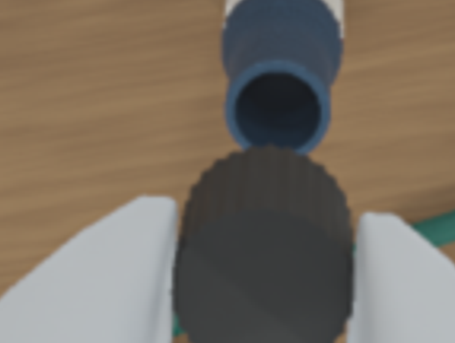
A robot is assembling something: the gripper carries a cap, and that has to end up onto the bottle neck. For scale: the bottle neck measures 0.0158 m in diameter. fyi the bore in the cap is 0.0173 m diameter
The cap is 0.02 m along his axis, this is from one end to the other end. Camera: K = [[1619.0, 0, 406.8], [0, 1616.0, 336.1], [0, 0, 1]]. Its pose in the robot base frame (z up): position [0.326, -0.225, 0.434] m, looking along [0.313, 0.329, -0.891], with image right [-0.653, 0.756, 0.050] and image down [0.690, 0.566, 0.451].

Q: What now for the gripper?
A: It's lined up and straight, so slide it straight on.
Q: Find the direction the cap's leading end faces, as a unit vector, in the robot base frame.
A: [0.00, 0.00, -1.00]
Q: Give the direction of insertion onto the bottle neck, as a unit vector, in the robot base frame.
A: [0.00, 0.00, -1.00]
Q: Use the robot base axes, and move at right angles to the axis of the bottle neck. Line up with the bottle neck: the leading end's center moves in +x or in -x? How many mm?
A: +x, 0.2 mm
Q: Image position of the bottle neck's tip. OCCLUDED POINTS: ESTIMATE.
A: (277, 113)
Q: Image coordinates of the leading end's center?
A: (267, 224)
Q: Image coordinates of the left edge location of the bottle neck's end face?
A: (224, 108)
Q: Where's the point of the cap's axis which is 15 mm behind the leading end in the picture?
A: (264, 275)
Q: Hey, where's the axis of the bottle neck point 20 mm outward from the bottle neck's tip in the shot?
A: (274, 160)
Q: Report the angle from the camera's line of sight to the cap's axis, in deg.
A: 23°
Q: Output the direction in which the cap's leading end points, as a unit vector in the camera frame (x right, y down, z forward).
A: [-0.05, -0.45, 0.89]
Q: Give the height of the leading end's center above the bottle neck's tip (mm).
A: 43.8 mm
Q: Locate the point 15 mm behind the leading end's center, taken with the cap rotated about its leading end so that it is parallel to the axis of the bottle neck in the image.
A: (264, 275)
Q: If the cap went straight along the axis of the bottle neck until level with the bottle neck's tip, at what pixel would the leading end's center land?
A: (275, 109)
